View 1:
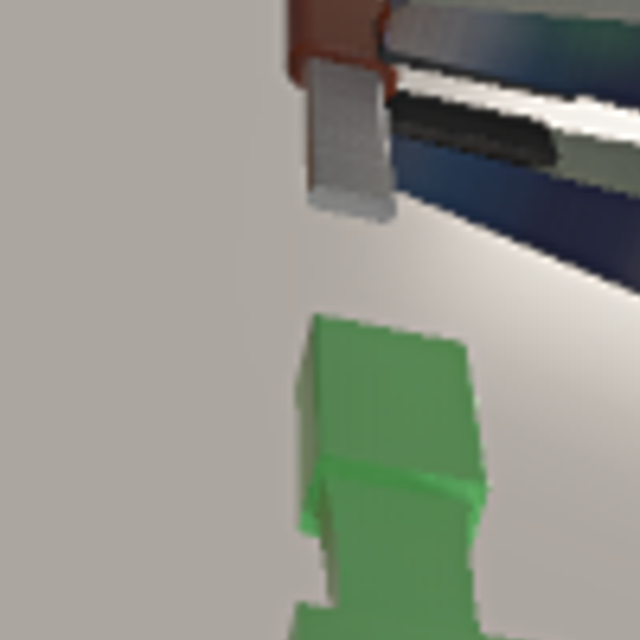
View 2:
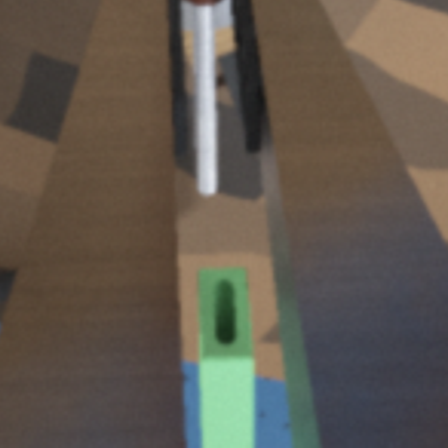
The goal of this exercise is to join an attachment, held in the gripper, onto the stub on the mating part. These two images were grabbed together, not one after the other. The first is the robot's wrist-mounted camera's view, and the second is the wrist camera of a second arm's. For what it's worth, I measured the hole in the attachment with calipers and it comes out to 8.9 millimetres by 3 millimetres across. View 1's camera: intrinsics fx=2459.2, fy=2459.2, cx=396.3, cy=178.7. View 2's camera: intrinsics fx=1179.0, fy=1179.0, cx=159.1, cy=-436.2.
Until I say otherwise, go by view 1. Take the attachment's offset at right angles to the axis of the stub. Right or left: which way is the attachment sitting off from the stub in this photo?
right

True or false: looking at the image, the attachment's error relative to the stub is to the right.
True

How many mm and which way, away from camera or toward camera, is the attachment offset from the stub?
2.7 mm away from the camera.

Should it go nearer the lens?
Yes

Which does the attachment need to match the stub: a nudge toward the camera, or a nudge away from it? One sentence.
It needs a nudge toward the camera.
